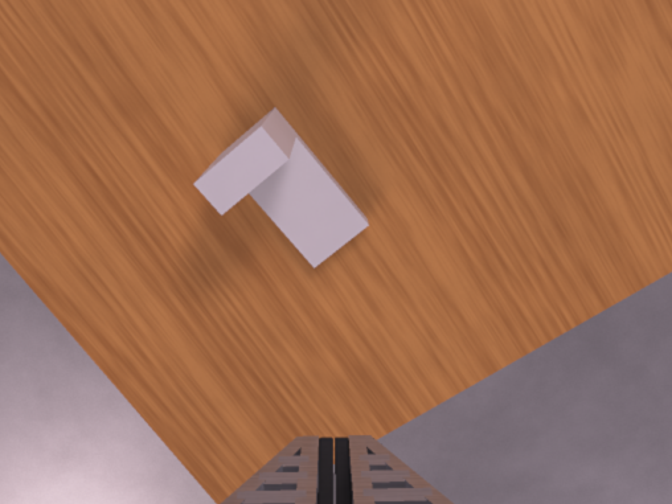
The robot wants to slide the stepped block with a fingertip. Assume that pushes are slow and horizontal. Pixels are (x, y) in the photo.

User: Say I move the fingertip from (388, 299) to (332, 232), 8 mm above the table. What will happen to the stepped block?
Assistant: It slides along with almost no turn.
